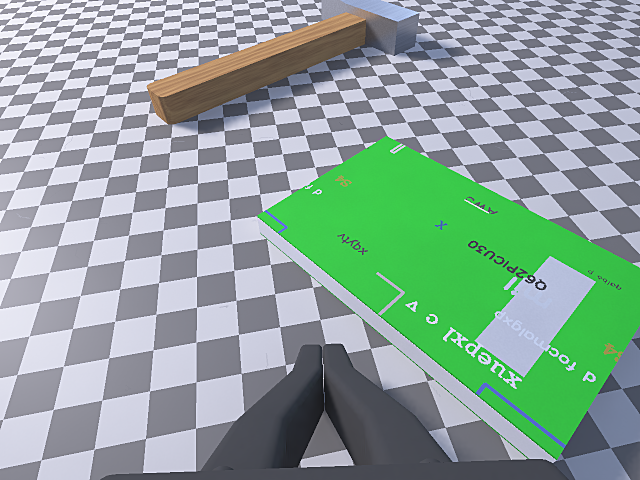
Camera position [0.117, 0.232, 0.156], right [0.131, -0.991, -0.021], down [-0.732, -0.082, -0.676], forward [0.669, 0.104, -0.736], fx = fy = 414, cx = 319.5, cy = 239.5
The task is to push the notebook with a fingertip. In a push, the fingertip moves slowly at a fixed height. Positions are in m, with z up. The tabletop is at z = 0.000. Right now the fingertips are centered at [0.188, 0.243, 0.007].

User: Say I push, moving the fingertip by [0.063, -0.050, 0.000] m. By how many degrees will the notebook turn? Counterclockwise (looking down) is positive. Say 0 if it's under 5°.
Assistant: 0

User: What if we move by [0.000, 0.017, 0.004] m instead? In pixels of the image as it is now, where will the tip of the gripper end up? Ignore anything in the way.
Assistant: [279, 355]

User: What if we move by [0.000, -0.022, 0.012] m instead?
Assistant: [382, 356]

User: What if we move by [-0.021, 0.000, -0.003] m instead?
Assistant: [315, 425]

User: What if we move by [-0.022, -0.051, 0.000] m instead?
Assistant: [464, 443]
